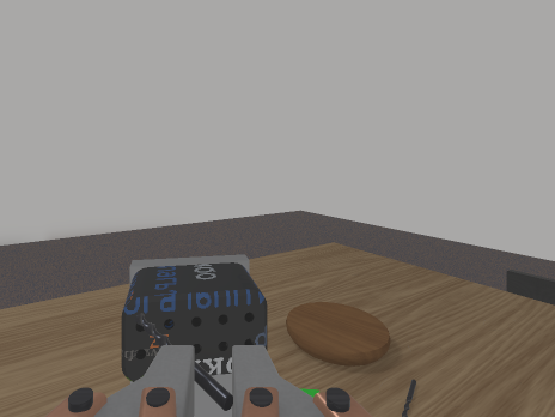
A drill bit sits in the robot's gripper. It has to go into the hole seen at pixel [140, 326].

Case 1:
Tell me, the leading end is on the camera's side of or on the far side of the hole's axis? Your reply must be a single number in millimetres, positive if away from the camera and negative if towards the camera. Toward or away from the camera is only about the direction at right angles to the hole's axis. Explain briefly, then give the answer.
Leading end at (138, 316), hole at (140, 326)
Gap along the axis ≈ 10.8 mm
Pushed straight in, it lands at (141, 303)
Its miss has a component of 23.2 px towards the camera
Scale that way ≈ 2.55 px/mm
Offset = 23.2 / 2.55 = 9.1 mm
So: -9.1

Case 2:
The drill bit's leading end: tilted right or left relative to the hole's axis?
Left
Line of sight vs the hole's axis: 28°
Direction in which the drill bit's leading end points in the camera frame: [-0.62, -0.01, 0.78]
